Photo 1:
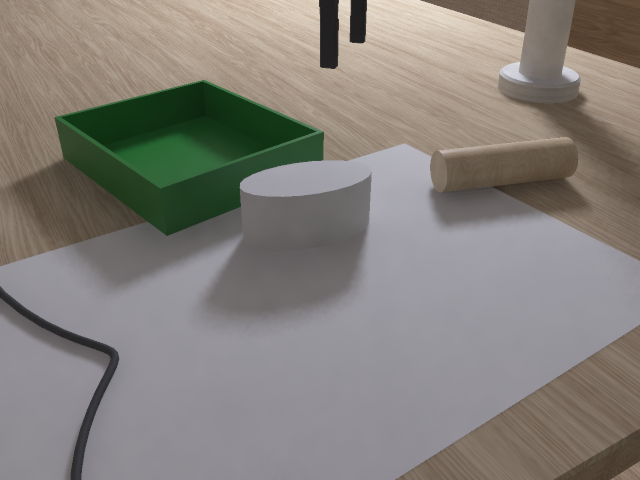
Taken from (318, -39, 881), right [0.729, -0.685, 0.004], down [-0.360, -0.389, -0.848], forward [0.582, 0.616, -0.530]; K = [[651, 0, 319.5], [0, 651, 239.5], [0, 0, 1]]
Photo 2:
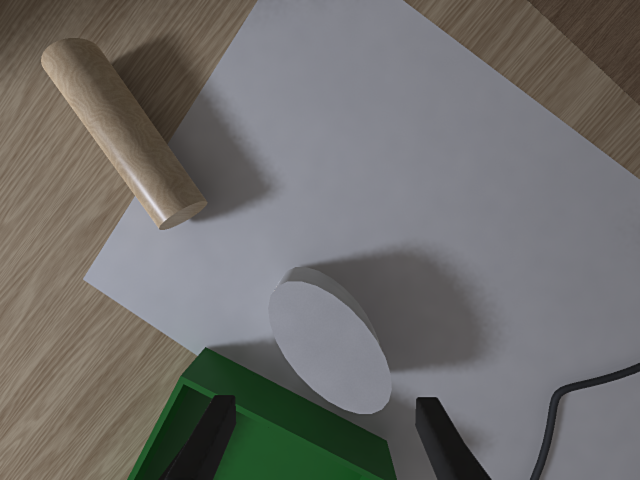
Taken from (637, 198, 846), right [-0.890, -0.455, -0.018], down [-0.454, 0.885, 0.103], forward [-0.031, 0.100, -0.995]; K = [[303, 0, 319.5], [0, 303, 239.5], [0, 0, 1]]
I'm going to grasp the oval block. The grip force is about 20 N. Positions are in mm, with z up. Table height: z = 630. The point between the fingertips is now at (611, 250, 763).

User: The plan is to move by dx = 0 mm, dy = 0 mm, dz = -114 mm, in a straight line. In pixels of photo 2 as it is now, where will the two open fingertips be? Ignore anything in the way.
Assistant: (286, 296) and (364, 297)

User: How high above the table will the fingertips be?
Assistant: 19 mm

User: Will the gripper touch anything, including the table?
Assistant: Yes.

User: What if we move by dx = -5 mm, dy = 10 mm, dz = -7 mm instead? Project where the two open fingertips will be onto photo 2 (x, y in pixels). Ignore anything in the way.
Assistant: (243, 426) and (406, 428)

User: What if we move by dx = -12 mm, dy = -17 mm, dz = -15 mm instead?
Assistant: (303, 354) and (458, 355)

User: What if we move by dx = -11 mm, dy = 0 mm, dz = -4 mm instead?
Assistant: (273, 415) and (443, 417)

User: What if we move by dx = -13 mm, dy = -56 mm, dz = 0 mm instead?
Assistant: (364, 262) and (555, 262)

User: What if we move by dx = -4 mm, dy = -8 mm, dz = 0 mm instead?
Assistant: (260, 391) and (441, 393)

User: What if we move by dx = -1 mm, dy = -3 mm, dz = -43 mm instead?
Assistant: (270, 339) and (391, 340)

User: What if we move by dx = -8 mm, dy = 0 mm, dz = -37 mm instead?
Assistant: (280, 358) and (405, 359)
